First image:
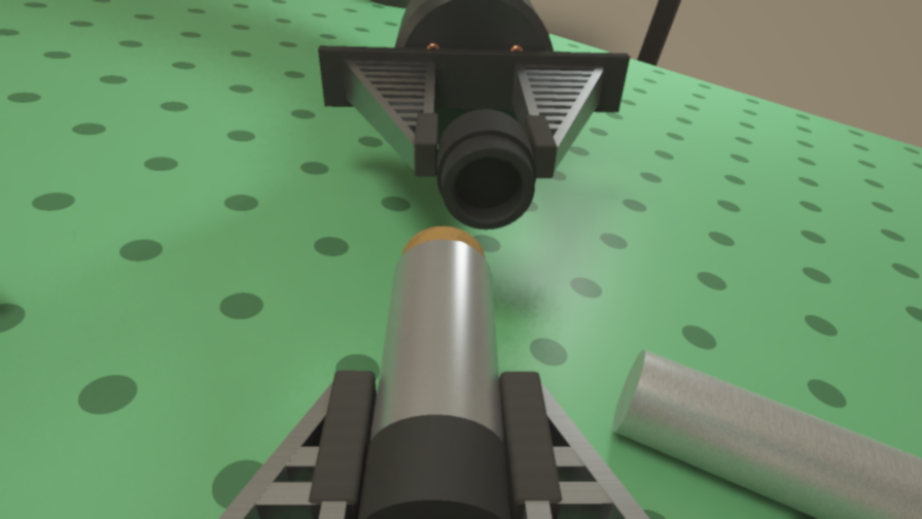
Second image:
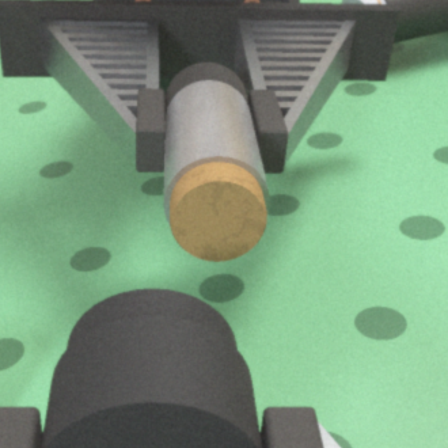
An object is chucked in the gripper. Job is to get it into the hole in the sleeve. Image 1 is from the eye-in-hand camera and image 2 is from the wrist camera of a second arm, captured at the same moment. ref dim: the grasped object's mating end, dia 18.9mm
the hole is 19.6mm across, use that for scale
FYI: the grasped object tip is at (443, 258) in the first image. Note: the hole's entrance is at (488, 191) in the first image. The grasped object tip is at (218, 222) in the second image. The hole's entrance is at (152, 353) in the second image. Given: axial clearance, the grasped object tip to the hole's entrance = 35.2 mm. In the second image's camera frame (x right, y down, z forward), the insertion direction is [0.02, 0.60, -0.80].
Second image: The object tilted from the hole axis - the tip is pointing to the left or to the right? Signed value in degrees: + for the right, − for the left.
-1
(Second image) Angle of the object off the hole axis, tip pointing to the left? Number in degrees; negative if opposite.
1
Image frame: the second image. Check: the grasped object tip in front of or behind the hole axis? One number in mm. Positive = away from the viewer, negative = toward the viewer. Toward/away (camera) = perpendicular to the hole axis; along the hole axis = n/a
-1
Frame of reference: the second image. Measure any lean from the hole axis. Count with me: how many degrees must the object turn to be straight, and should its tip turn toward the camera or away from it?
3 degrees, away from the camera.
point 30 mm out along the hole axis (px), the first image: (496, 252)
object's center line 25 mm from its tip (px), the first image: (440, 338)
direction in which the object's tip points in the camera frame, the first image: [0.00, -0.63, 0.78]
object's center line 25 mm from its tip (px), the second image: (212, 166)
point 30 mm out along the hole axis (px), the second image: (152, 244)
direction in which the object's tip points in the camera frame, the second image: [0.00, 0.56, -0.83]
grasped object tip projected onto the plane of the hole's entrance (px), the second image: (234, 346)
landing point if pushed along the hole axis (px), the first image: (443, 185)
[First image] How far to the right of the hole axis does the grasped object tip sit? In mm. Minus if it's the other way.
-12
